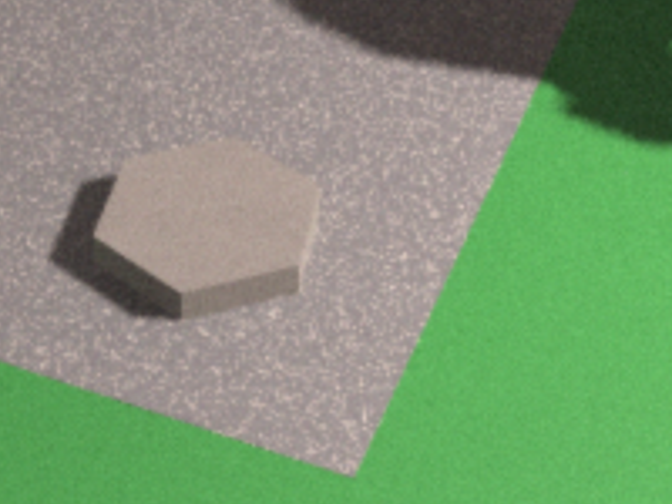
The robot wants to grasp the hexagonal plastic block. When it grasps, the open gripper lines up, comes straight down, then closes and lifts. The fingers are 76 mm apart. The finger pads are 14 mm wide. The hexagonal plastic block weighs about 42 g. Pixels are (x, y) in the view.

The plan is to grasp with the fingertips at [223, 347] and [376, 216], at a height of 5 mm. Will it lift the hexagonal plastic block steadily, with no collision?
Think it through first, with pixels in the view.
Way in: clear.
The fingers overlap it by 7 mm from their tips.
They meet a corner or a slope.
That's too steep for friction to hold.
Answer: No
